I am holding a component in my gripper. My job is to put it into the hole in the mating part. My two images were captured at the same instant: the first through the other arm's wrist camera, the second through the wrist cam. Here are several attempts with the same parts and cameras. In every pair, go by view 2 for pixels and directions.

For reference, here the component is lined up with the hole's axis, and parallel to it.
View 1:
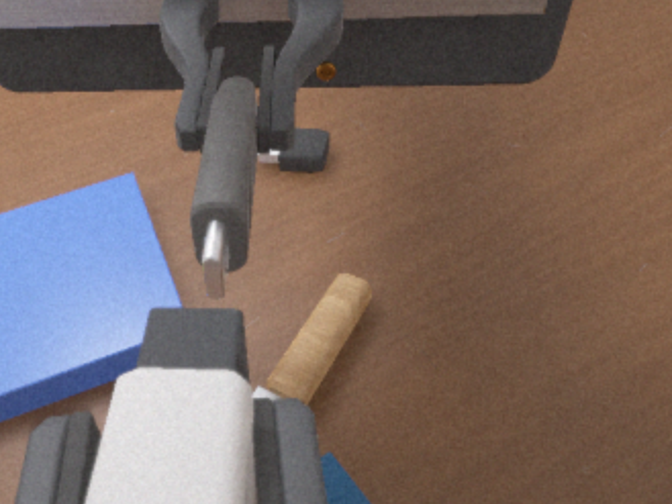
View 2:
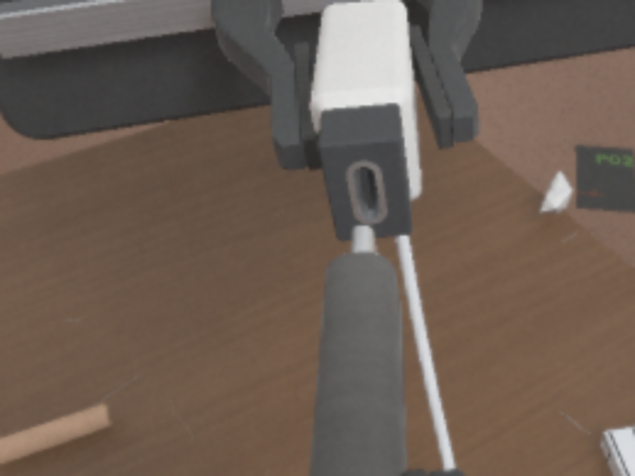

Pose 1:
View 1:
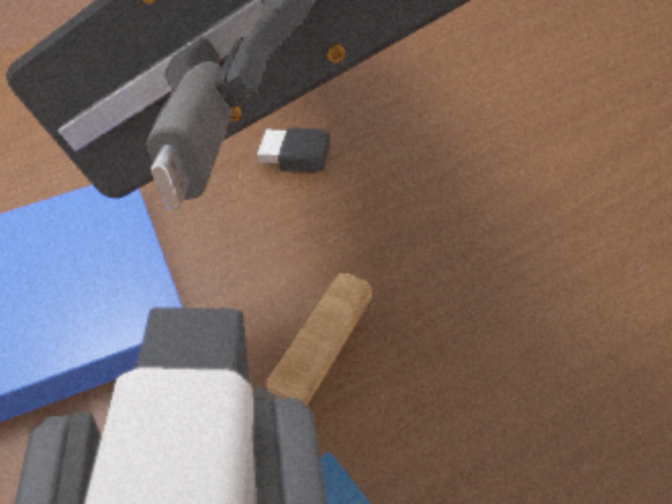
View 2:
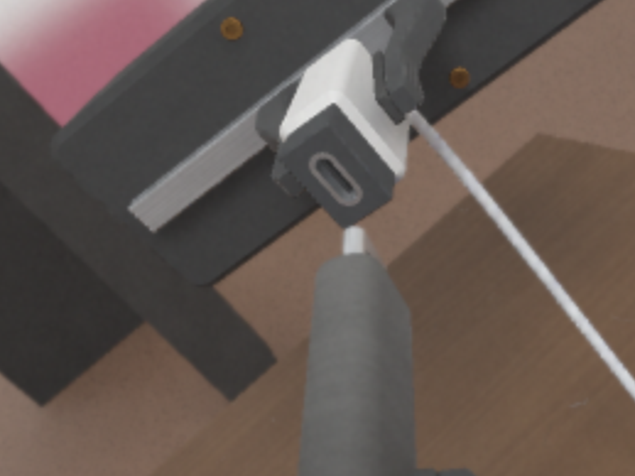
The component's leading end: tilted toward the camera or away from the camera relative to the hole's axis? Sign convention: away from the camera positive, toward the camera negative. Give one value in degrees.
-8.6
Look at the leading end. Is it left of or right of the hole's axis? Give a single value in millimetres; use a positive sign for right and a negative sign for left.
6
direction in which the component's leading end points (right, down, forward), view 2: [-0.05, -0.66, 0.75]

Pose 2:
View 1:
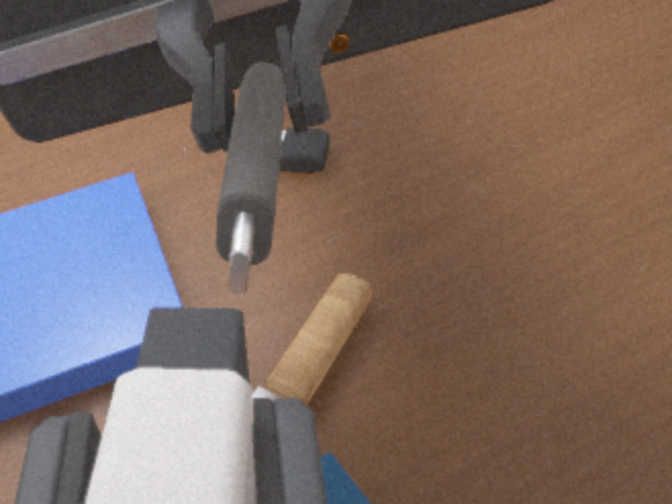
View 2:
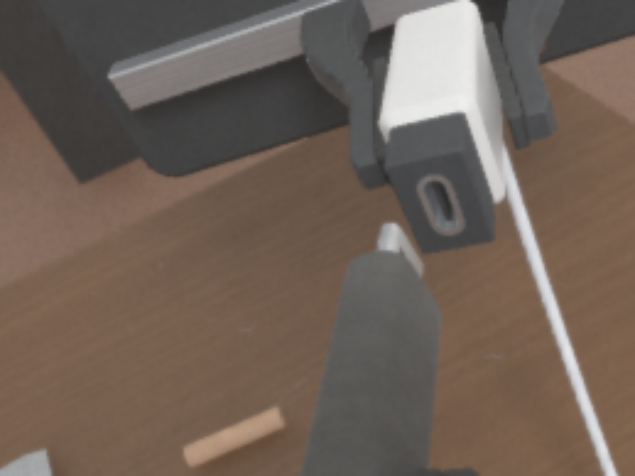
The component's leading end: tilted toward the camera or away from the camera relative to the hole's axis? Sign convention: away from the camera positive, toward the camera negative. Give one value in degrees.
0.4
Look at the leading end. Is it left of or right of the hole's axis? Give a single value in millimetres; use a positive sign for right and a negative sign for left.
-4
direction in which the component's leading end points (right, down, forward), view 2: [0.07, -0.67, 0.74]

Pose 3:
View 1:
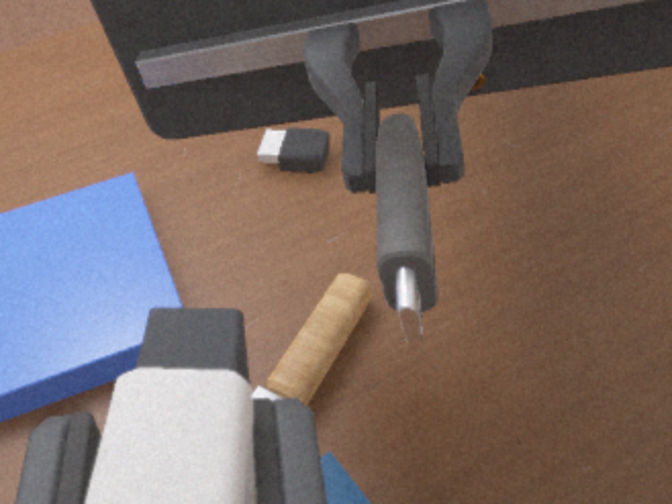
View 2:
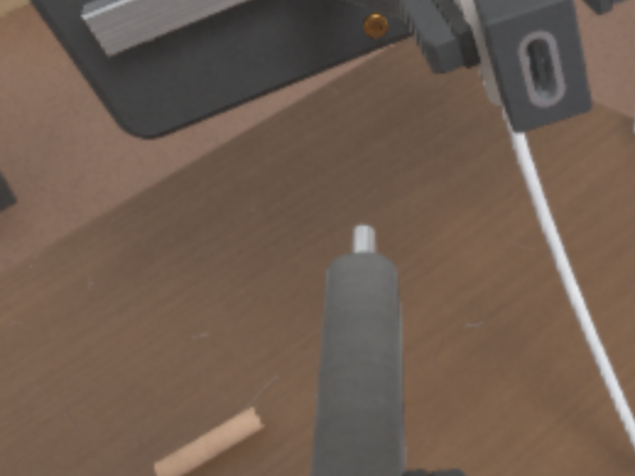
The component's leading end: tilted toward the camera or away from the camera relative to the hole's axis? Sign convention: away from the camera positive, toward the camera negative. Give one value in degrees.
1.1
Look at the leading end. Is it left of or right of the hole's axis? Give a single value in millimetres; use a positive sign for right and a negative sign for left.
-25
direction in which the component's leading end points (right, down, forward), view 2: [-0.05, -0.66, 0.75]

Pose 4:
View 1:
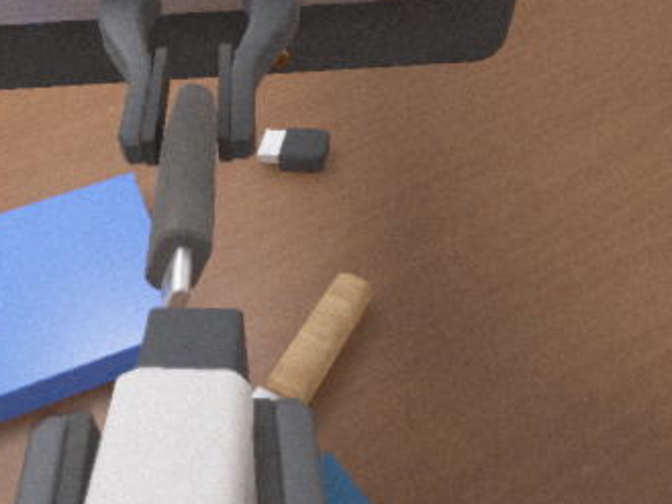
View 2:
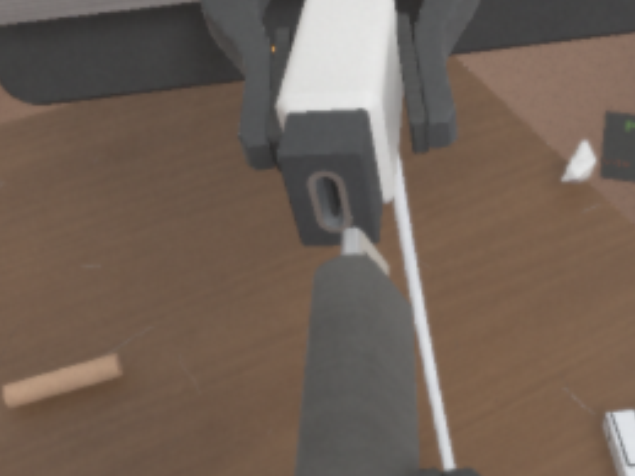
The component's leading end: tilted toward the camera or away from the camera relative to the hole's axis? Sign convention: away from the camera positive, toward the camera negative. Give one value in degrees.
4.9
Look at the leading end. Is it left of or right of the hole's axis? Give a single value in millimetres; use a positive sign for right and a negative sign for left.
5
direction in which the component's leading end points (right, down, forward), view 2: [-0.05, -0.66, 0.75]

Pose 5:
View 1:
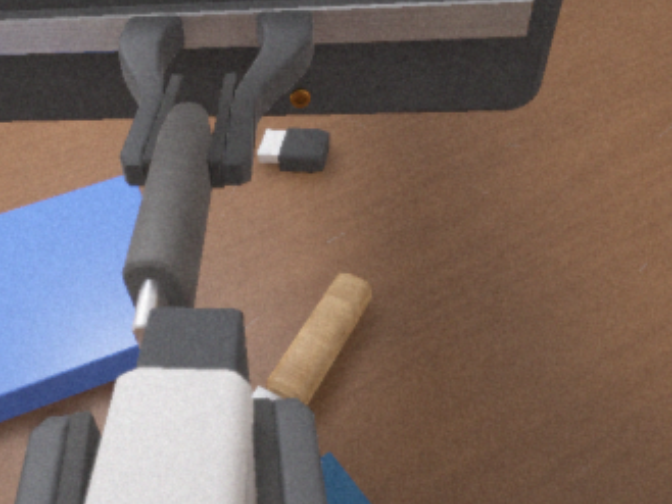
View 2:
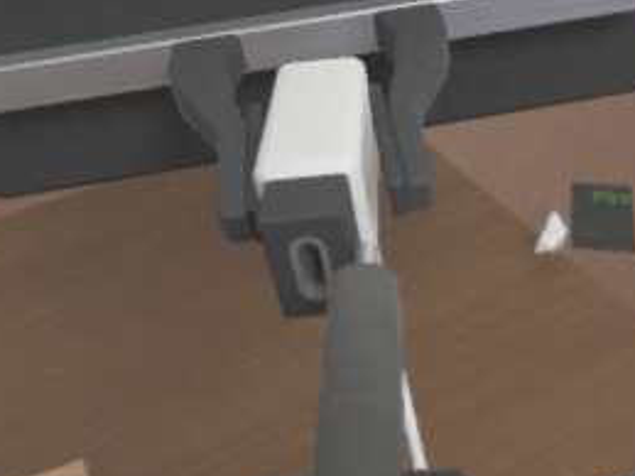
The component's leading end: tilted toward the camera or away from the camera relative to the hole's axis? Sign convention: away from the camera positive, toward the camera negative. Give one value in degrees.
2.5
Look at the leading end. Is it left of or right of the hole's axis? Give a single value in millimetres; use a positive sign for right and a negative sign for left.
7
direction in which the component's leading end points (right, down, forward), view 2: [-0.05, -0.59, 0.81]
